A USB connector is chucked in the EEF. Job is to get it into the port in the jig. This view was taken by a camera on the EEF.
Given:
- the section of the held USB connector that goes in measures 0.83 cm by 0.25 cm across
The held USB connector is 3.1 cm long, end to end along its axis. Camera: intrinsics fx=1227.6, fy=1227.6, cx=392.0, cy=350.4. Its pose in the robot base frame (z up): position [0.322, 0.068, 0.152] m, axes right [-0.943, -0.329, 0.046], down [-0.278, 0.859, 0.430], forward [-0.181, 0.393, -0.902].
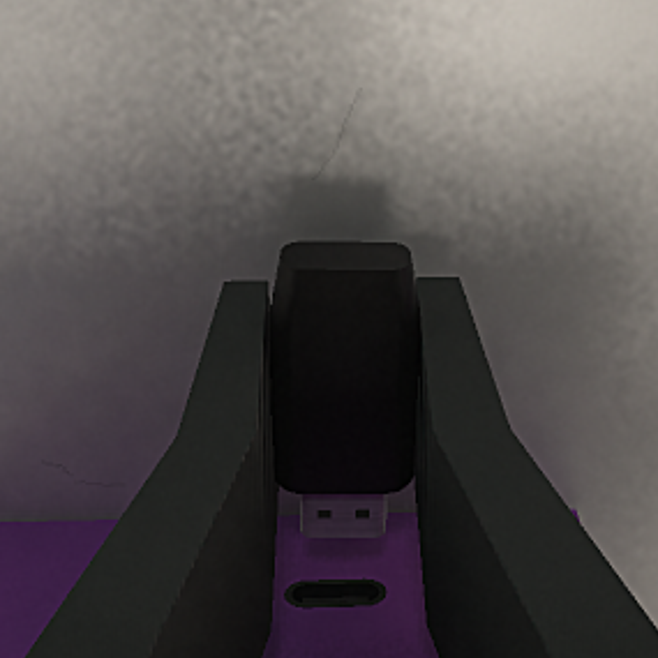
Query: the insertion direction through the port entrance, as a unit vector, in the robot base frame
[-0.33, 0.94, 0.00]
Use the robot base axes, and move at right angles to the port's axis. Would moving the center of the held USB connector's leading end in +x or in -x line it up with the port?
+x
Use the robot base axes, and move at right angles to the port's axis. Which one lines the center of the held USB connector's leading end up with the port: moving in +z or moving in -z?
-z
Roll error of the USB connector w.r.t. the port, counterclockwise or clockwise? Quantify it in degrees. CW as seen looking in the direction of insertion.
0°
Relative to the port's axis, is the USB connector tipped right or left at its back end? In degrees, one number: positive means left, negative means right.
-1
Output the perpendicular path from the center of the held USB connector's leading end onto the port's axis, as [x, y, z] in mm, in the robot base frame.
[0.8, 0.3, -0.7]
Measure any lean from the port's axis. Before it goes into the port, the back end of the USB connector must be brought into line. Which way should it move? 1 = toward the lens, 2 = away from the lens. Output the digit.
2
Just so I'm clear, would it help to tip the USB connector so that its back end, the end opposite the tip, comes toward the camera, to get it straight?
No
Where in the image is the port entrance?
[335, 593]
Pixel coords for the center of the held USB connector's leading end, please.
[343, 531]
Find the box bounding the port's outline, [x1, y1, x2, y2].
[291, 583, 379, 603]
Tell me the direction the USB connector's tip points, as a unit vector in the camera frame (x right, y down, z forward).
[-0.03, 0.83, 0.56]
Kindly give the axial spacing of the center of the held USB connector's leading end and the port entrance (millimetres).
7.9 mm
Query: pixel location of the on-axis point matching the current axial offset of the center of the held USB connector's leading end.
[334, 527]
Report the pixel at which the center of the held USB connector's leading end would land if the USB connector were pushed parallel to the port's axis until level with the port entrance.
[344, 597]
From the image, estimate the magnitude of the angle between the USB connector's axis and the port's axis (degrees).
8°
